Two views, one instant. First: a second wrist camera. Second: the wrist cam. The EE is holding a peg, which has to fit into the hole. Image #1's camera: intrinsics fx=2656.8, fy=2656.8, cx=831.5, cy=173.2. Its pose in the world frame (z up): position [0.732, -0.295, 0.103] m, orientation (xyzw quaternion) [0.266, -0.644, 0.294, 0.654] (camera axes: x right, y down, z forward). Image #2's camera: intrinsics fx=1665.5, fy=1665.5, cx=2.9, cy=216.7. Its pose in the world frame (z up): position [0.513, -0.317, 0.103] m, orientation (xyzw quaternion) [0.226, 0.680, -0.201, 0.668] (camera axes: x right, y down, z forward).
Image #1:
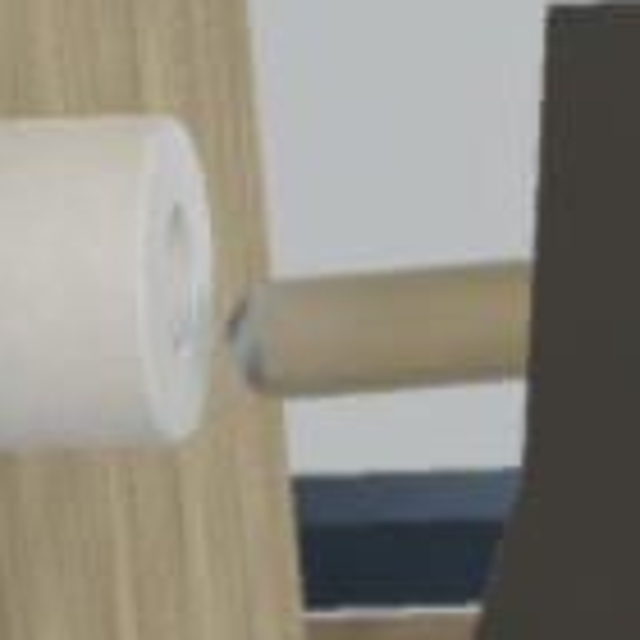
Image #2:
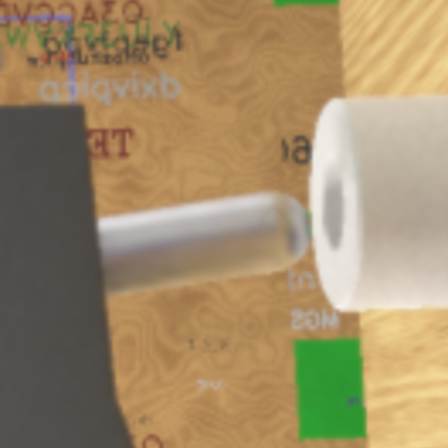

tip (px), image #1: (228, 344)
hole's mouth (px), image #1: (181, 279)
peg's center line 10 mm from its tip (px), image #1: (408, 328)
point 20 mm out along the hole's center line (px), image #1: (548, 268)
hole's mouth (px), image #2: (332, 204)
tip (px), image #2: (309, 225)
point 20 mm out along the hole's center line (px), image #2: (96, 210)
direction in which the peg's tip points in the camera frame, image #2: [0.99, -0.16, -0.06]
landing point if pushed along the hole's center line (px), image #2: (342, 224)
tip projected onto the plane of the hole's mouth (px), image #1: (178, 346)
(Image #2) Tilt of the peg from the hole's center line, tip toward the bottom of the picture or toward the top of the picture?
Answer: up
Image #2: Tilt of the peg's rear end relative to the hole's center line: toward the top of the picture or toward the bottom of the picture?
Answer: down
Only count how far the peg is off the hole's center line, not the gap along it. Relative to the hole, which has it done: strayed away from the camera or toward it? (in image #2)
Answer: toward
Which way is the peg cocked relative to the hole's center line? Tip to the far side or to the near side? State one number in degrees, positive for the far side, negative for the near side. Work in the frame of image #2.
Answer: -5
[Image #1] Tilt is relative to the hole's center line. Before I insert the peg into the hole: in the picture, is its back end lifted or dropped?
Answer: Lifted
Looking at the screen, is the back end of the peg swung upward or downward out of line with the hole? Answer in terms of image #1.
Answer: upward
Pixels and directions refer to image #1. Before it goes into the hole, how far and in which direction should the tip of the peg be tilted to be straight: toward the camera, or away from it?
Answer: 8° toward the camera
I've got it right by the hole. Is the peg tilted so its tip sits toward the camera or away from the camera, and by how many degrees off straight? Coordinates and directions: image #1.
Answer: Tip away from the camera, 8°
